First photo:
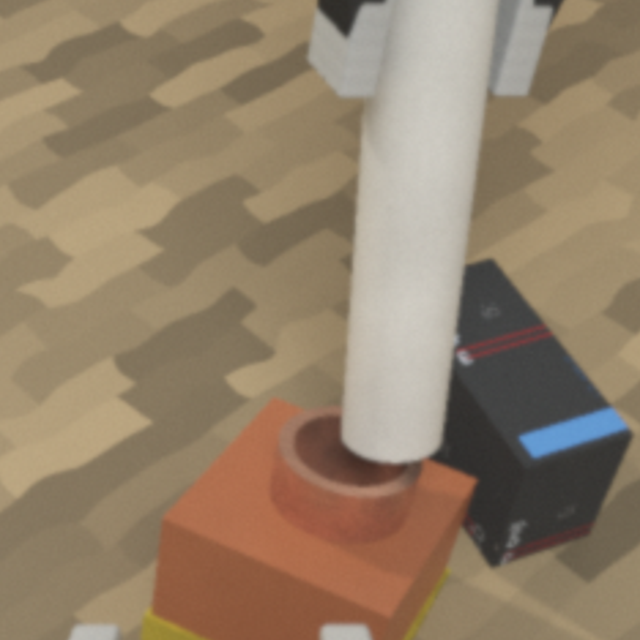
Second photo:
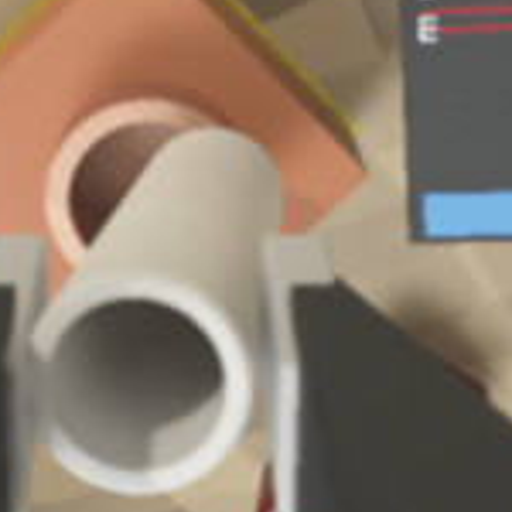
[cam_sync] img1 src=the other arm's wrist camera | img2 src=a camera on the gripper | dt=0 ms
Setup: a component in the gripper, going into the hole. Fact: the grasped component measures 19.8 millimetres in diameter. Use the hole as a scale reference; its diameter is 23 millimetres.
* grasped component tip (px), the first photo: (391, 435)
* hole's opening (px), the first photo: (351, 449)
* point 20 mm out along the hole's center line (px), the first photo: (372, 362)
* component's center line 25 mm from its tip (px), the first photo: (402, 317)
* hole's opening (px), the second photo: (149, 201)
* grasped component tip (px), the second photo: (212, 198)
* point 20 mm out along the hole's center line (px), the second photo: (147, 247)
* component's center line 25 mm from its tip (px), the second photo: (198, 232)
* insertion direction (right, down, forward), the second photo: [0.00, -0.36, 0.93]
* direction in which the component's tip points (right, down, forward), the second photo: [0.09, -0.23, 0.97]
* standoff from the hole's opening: 1.7 mm
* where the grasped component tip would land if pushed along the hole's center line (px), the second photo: (212, 195)
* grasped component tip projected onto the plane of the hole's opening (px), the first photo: (389, 442)
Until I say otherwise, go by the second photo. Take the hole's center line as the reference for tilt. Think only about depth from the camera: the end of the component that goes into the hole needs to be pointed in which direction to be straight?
Toward the camera
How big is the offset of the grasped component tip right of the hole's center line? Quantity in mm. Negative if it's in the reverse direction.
8.8
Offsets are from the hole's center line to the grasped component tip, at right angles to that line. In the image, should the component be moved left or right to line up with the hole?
Left
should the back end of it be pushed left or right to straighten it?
right
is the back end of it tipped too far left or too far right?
left
